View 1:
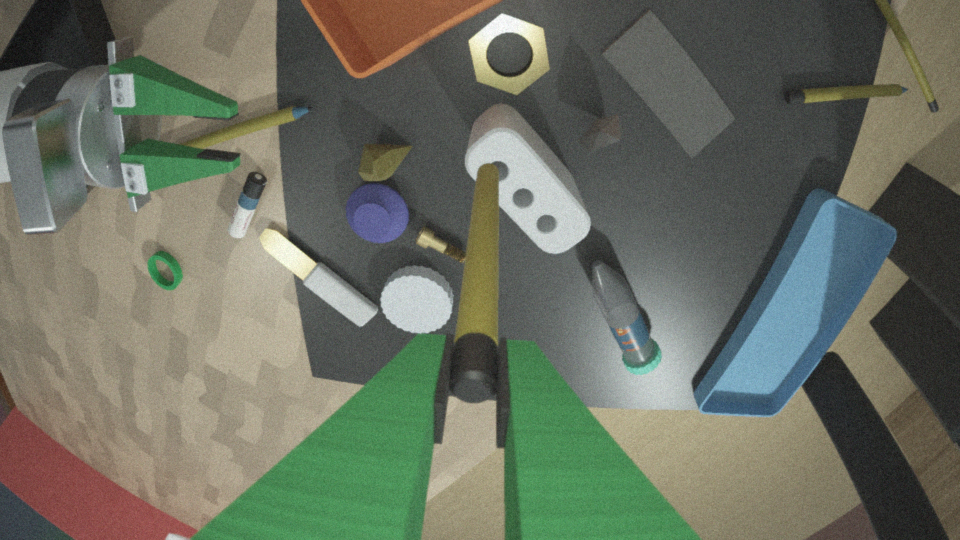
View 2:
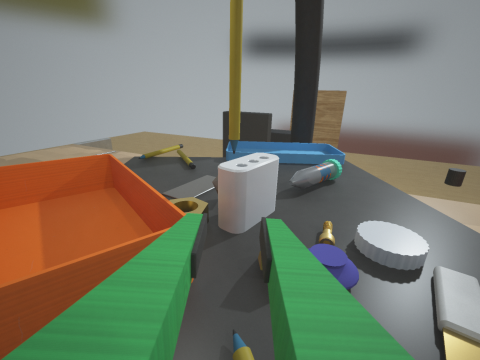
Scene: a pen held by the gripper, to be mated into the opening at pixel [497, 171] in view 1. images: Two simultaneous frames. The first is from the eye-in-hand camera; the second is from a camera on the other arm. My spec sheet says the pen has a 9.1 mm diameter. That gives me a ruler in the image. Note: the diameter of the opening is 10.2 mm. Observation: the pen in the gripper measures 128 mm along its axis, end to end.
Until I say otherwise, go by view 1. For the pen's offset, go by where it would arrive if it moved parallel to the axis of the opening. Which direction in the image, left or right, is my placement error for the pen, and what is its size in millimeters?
Left, 4.2 mm
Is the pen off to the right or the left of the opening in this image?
The left
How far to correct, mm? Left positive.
-4.2 mm
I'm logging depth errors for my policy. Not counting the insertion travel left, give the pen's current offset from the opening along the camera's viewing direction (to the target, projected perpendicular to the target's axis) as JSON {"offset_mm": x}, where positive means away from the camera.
{"offset_mm": -7.5}
